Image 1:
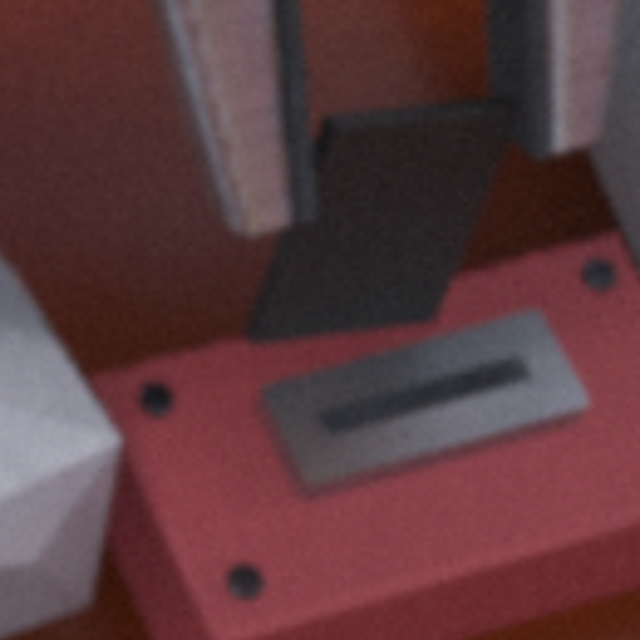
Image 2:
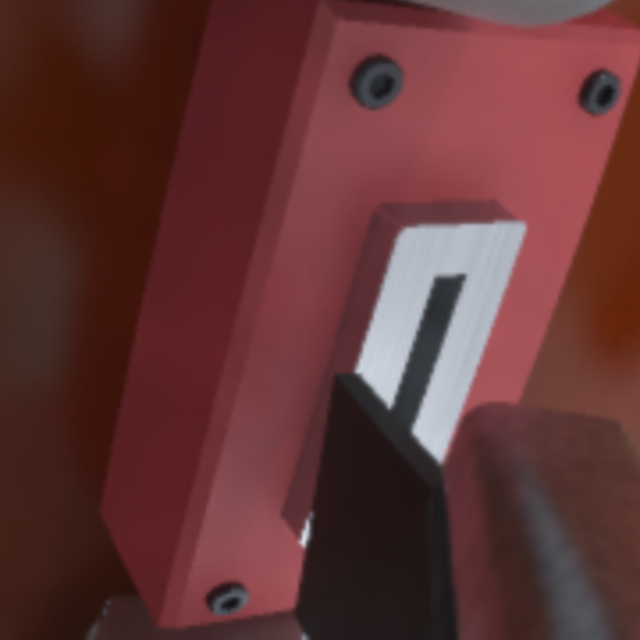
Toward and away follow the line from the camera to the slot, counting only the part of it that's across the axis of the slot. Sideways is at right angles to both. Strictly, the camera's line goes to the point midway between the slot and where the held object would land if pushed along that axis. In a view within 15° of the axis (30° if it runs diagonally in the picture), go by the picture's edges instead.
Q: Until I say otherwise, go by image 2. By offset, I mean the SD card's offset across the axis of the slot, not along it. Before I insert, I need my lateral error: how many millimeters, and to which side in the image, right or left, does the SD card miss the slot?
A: 11.1 mm, left
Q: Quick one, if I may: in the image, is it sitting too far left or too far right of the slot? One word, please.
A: left
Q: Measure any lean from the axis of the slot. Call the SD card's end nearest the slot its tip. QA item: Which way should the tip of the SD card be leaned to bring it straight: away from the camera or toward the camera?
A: The tip should be leaned 18° toward the camera.
